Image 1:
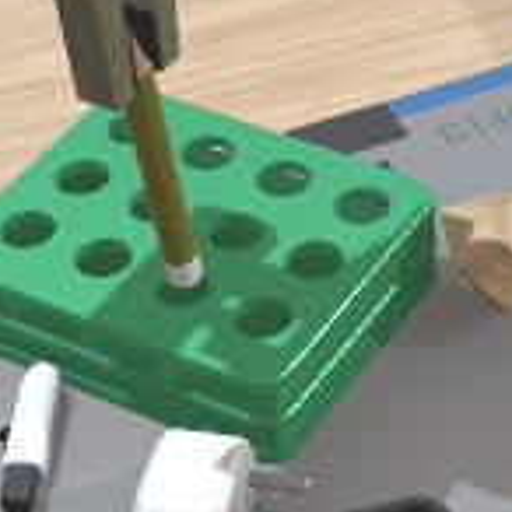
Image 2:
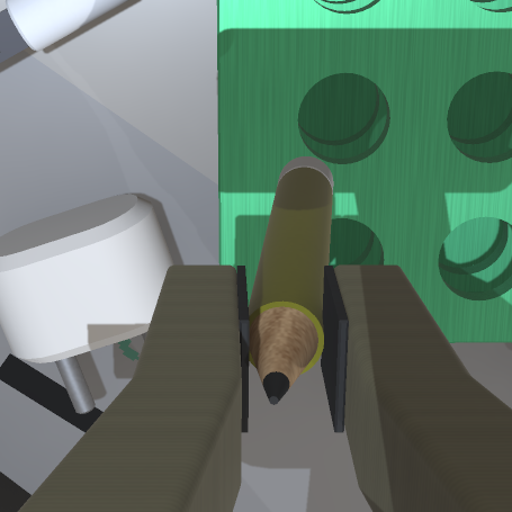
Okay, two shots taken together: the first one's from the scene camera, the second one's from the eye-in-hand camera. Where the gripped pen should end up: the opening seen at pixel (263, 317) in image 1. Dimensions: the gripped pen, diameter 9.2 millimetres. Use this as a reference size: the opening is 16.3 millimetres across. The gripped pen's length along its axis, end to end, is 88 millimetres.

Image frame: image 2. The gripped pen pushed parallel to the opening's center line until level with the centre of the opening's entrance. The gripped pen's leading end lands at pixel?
(301,163)
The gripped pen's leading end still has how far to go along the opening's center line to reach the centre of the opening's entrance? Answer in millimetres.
12.7 mm
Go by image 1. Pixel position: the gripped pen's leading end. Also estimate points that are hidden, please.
(185,277)
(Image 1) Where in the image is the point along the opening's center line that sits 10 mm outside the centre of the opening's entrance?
(260,289)
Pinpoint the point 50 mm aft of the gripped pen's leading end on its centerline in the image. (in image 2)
(292,277)
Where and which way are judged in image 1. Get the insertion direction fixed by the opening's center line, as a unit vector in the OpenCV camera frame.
[0.05, 0.71, 0.70]
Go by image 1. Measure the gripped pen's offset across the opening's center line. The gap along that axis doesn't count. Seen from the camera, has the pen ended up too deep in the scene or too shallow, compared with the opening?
Too deep
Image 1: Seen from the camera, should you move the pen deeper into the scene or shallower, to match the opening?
Shallower
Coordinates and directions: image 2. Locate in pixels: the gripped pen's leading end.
(306,181)
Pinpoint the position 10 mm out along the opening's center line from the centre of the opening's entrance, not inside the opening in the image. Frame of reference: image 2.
(345,278)
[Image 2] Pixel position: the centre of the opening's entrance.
(339,260)
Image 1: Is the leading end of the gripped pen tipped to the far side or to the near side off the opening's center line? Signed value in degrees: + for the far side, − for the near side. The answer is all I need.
+4
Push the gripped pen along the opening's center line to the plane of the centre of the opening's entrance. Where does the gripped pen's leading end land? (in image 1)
(190,312)
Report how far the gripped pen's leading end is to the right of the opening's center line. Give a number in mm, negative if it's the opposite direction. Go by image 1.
-19.0
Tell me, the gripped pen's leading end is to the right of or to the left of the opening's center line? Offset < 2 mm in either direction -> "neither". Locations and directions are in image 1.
Left
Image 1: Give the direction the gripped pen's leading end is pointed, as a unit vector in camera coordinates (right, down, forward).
[0.12, 0.64, 0.76]
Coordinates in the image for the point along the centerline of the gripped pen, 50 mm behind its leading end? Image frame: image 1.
(150,136)
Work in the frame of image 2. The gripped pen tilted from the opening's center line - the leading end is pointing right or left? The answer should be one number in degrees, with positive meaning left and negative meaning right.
-6
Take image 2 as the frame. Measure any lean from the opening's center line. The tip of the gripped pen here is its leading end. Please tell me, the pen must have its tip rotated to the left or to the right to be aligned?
To the left.
